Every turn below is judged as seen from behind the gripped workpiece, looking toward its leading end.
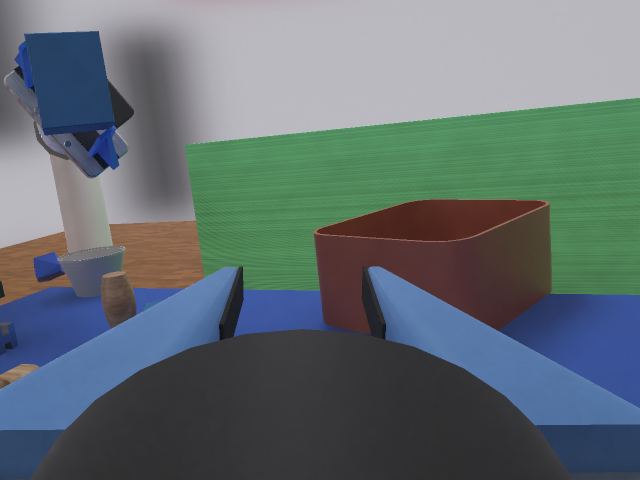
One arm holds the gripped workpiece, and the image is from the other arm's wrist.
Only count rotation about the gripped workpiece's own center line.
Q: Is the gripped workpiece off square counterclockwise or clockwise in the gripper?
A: Counterclockwise
